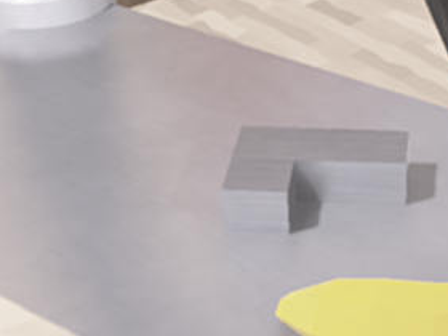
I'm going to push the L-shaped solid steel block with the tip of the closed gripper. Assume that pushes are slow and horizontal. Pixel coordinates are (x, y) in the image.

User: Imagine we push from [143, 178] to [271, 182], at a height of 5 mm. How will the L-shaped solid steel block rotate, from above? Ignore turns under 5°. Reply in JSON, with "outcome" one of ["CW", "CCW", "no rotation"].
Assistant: {"outcome": "no rotation"}
